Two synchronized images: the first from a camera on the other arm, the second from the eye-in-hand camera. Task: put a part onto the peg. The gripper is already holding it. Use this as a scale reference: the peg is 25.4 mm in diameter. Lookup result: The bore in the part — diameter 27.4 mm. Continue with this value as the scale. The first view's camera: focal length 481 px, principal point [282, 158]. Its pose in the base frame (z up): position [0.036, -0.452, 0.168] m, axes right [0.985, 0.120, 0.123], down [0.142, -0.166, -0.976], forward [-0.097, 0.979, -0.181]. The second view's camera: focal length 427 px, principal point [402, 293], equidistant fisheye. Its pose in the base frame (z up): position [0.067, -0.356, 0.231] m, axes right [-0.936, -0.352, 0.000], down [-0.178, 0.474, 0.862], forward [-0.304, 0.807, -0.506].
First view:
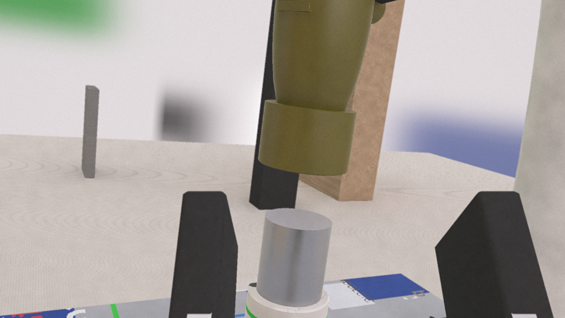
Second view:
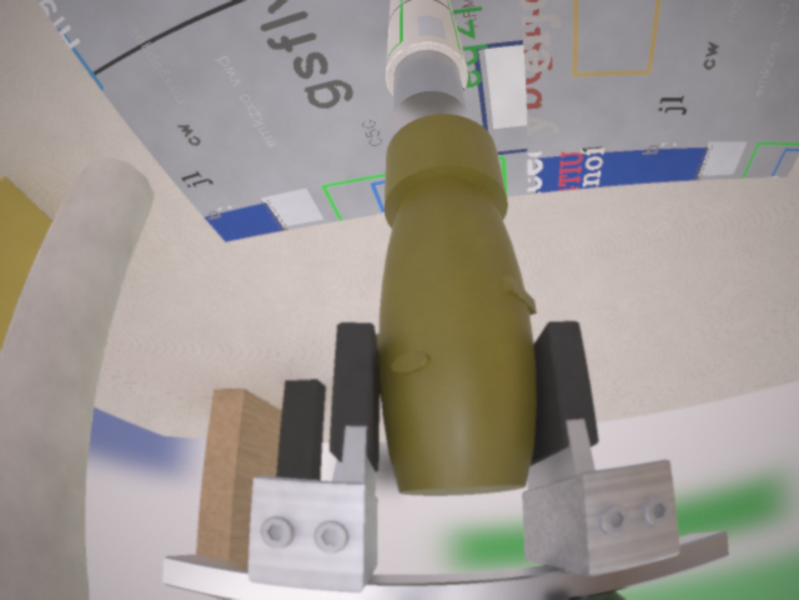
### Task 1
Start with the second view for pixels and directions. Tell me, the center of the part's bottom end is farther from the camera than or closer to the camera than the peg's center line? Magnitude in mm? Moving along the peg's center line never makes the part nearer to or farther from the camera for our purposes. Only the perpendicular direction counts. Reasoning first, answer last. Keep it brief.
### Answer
The second view: leading end at [441, 157], peg at [430, 122]
The first view: leading end at [302, 164], peg at [298, 218]
Let g be the gap along the axis, d the offset away from the second view's camera, and s the offset to the right in the second view
s ≈ 2.4 mm
In the second view it looks 10.6 mm out along the axis: 0.6 g + 0.8 d - 0.01 s = 10.6
In the first view it looks 19.2 mm out along the axis: 0.96 g + 0.27 d - 0.12 s = 19.2
Solving: g = 21.0 mm, d = -2.5 mm
So: closer, 2.5 mm
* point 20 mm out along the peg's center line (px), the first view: [305, 166]
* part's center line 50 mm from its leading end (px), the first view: [322, 22]
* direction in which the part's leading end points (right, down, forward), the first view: [-0.12, 0.98, 0.18]
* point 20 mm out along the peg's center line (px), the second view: [433, 161]
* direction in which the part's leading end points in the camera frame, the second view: [0.00, -0.86, 0.51]
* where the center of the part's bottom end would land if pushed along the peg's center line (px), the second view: [437, 115]
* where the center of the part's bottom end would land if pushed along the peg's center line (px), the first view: [295, 220]
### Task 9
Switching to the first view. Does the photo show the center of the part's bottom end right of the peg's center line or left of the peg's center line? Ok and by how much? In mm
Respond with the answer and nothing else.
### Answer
left, 1.2 mm
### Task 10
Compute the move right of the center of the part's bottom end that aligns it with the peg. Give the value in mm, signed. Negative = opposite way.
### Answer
1.2
